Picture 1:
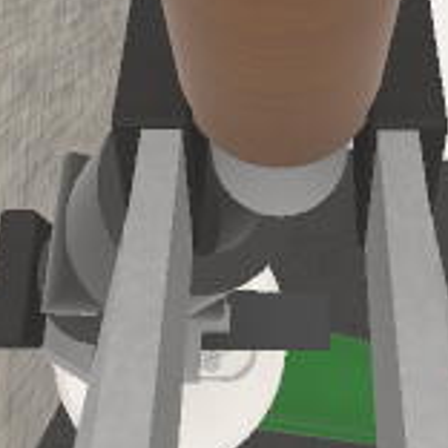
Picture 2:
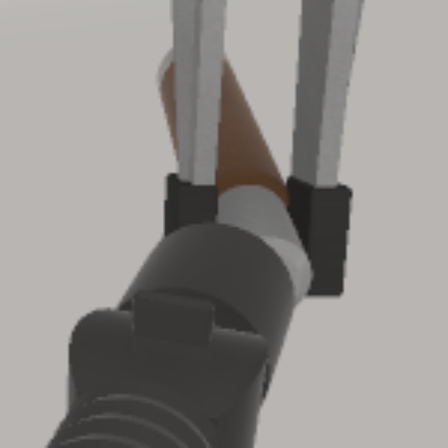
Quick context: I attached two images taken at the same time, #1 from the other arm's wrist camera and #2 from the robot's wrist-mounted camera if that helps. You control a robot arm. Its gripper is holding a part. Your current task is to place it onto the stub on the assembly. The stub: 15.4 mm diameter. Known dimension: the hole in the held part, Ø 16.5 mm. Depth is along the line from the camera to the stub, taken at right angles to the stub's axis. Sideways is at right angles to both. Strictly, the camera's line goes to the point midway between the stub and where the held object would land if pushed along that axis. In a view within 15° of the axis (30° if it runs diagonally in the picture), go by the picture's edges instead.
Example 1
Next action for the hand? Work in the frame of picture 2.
Tilt the part's back end 18 degrees right and 7 degrees away from the camera, pivoting on its leading end. Shift the part 8.1 mm right and 4.9 mm away from the camera. Then guide it straight on.

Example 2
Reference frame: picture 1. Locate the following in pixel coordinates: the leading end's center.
(200, 180)

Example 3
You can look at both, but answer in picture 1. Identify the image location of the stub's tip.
(279, 149)

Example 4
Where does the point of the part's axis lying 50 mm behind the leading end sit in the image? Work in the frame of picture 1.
(115, 260)

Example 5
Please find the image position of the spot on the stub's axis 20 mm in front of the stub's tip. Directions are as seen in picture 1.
(279, 194)

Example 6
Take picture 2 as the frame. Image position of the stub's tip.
(266, 285)

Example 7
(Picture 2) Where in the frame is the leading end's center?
(216, 294)

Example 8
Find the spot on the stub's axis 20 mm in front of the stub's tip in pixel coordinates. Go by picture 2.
(289, 349)

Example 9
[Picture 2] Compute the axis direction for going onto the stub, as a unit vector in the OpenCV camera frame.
[0.00, -0.55, 0.83]

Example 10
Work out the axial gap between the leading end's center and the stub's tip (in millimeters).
6.6 mm

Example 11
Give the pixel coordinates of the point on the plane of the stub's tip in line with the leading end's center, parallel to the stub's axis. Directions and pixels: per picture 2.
(211, 275)

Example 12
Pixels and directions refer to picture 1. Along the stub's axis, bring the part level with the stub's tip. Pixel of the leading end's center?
(197, 164)
